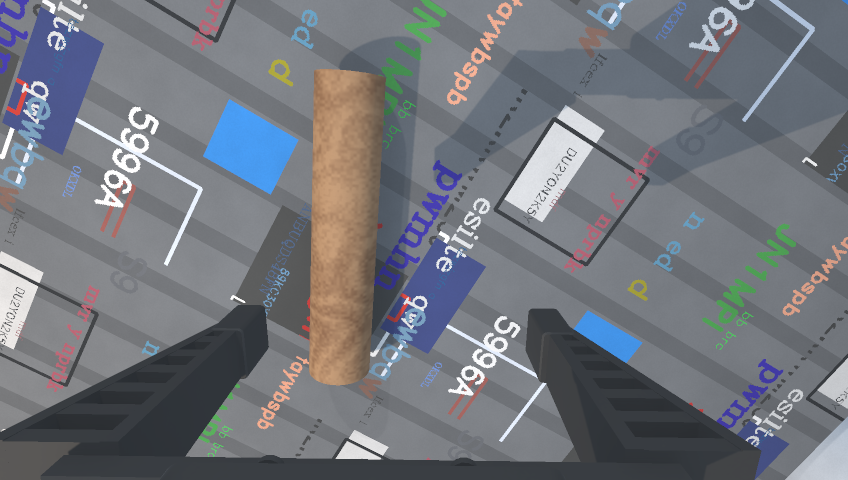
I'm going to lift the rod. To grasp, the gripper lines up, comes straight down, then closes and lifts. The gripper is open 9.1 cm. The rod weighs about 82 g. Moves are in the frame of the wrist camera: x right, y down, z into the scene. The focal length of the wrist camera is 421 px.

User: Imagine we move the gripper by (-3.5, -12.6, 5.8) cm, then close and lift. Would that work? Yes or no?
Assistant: No

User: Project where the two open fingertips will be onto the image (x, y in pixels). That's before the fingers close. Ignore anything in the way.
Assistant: (238, 44) and (425, 46)

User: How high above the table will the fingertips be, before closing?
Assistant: 0.6 cm

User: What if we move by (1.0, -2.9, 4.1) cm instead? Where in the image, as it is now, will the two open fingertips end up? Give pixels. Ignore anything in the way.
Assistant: (324, 243) and (526, 245)

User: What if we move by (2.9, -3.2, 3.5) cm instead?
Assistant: (364, 238) and (573, 240)

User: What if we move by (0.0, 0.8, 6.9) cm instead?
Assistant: (317, 315) and (493, 318)
